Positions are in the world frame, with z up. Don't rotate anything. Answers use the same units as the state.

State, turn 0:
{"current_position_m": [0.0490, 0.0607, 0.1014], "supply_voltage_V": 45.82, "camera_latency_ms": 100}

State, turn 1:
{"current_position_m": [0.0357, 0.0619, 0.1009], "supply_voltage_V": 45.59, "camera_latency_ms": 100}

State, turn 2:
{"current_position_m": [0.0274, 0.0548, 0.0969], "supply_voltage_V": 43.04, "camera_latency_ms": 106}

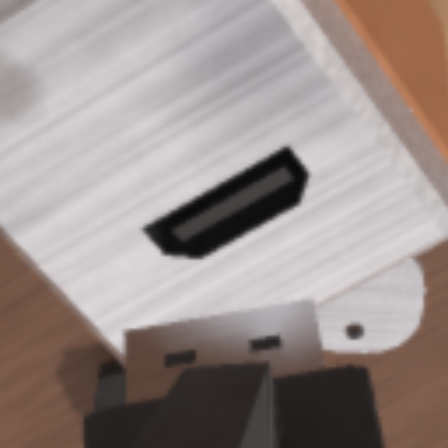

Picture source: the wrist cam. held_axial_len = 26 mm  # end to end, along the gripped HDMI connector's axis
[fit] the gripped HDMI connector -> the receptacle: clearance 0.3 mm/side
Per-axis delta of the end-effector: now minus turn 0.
[-0.0216, -0.0059, -0.0045]
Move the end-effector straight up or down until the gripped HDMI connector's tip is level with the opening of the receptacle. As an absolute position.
[0.0274, 0.0548, 0.0798]
